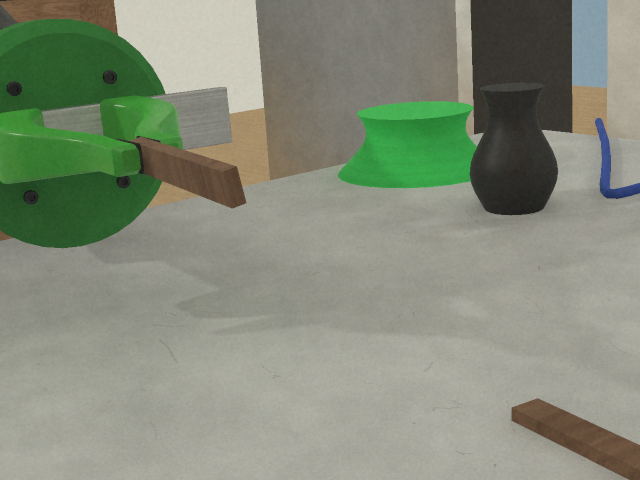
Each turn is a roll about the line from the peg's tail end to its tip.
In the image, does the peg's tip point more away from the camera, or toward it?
Toward
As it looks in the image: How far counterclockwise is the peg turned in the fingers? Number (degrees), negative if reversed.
10
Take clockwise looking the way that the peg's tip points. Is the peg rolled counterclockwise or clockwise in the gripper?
Clockwise
